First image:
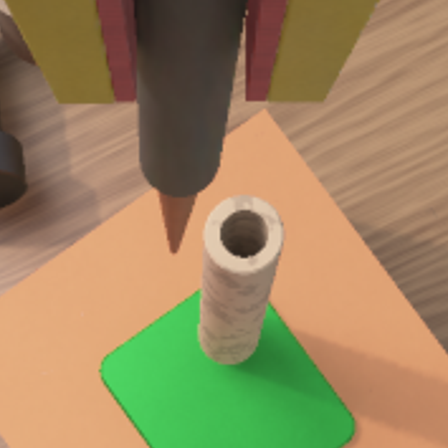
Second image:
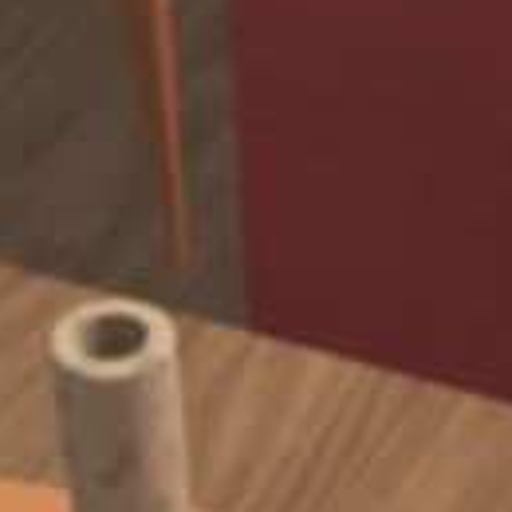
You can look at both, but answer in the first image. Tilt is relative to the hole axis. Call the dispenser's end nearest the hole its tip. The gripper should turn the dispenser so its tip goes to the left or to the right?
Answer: So the tip goes to the right.
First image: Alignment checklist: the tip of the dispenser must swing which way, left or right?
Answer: right
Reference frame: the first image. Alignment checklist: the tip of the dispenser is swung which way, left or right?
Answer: left
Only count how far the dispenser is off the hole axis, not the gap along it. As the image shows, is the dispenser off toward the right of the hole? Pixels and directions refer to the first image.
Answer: No
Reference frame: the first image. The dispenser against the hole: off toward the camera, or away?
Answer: toward the camera
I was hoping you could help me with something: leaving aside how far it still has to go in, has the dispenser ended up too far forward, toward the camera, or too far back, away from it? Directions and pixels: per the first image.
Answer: forward
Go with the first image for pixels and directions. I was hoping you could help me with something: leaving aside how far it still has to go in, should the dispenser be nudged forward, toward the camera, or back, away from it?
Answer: back
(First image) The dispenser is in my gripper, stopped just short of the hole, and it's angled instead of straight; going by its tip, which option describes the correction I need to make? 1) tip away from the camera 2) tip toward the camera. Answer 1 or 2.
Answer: 2
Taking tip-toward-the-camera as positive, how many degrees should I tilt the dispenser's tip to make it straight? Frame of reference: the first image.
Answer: 3 degrees
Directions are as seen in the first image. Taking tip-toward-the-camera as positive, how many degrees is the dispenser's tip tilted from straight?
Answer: -3 degrees
